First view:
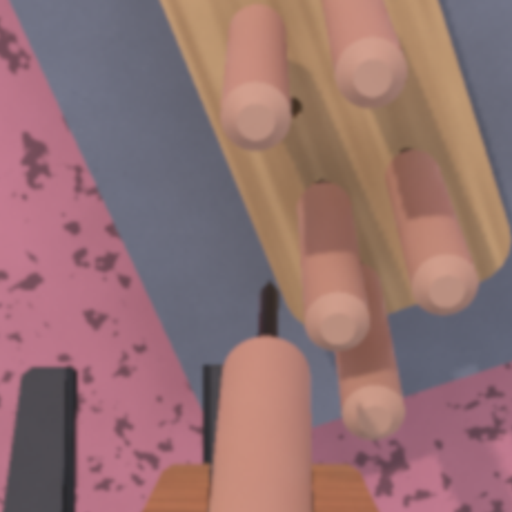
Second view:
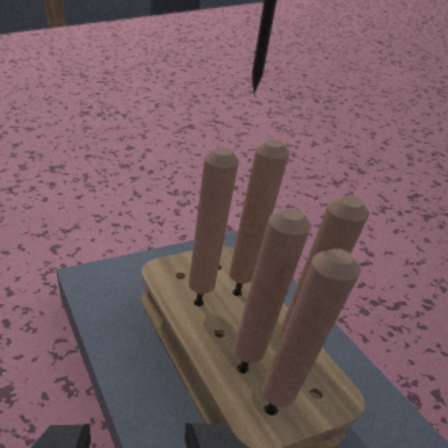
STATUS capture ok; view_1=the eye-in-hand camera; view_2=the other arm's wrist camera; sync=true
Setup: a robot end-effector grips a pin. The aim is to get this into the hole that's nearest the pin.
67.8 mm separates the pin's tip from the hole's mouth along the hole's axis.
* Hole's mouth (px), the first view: (290, 108)
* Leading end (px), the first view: (269, 281)
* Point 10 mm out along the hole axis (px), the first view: (292, 127)
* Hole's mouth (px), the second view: (219, 333)
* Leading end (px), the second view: (254, 92)
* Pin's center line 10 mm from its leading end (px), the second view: (265, 29)
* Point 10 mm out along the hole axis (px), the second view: (224, 310)
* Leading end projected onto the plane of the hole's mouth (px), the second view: (207, 331)
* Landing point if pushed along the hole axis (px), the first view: (267, 103)
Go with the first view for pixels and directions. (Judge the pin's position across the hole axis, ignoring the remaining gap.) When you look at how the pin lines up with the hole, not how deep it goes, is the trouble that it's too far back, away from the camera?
No
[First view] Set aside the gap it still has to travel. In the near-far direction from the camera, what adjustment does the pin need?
Move it farther from the camera.
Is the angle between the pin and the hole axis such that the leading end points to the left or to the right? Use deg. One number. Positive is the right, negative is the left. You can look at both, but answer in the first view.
+1
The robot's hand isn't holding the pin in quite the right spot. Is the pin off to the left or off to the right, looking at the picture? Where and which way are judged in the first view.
It's off to the left.
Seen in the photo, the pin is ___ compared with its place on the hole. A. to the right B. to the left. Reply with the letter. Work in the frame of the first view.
B
